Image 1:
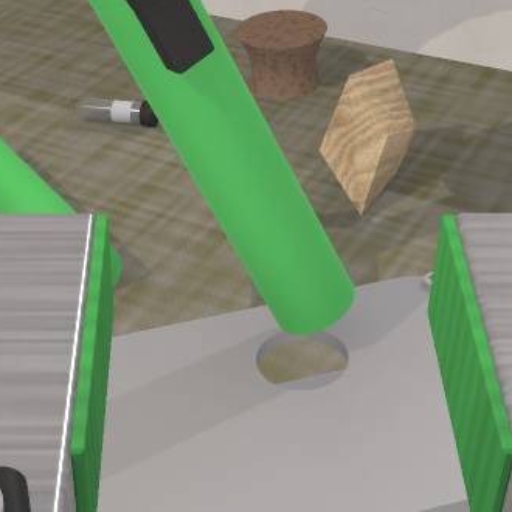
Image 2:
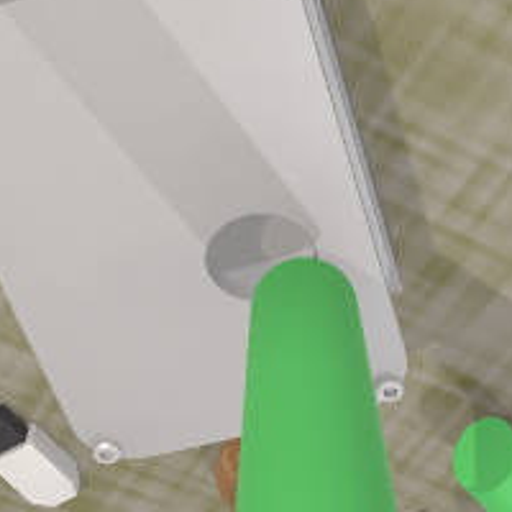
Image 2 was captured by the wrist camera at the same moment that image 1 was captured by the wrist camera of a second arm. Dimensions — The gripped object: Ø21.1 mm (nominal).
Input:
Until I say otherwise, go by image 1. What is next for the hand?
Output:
Swing the gripped object's rear end 21° right, pivoting on its tip. Shift the gripped object 4 mm left and 8 mm toward the camera. Then slide it straight in.
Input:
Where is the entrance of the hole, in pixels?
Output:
(302, 358)
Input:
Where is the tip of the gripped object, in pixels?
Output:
(315, 303)
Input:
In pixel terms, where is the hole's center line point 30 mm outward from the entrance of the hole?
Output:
(296, 258)
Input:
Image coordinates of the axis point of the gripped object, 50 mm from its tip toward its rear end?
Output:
(228, 148)
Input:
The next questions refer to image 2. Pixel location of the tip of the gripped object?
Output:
(304, 311)
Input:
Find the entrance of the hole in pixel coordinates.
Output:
(261, 258)
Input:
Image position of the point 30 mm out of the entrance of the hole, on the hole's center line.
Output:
(262, 384)
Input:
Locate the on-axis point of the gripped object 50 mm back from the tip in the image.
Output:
(313, 470)
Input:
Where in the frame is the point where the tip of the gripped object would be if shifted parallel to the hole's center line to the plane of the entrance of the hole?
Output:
(302, 272)
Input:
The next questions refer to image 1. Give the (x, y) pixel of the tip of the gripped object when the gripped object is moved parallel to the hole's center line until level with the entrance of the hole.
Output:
(316, 335)
